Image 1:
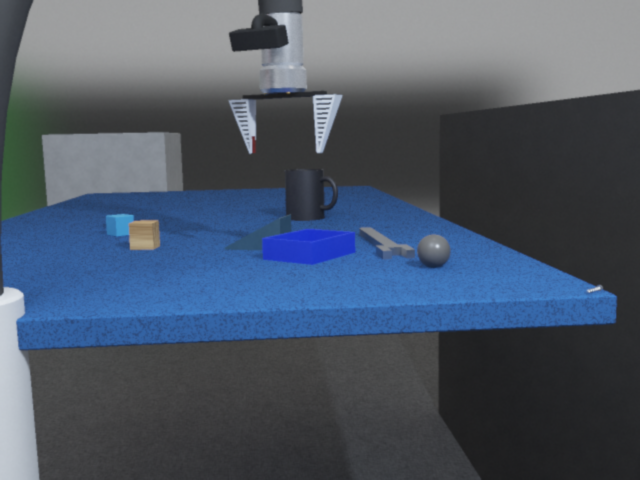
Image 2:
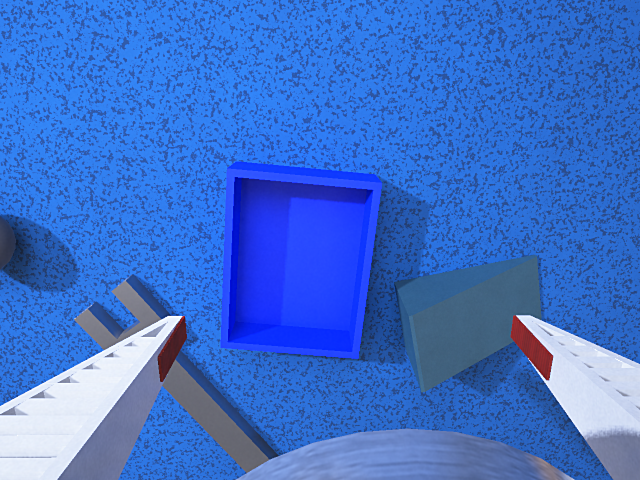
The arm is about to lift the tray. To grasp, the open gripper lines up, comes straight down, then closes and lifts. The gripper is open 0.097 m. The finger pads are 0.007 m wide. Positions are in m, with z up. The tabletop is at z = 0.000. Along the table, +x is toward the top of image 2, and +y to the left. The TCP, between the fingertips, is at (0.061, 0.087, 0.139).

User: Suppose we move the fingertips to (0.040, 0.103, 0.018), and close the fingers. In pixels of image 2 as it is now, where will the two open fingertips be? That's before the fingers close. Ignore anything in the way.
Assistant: (219, 259) and (391, 259)

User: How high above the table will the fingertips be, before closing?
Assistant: 0.018 m

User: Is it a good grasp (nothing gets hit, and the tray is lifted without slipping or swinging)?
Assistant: Yes

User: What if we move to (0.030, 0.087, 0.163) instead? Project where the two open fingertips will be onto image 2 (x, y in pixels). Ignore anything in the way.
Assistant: (172, 474) and (533, 472)

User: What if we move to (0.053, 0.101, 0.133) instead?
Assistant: (148, 343) and (456, 343)

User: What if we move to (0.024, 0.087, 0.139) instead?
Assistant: (196, 432) and (497, 431)

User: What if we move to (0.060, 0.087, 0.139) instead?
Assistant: (186, 329) and (511, 328)
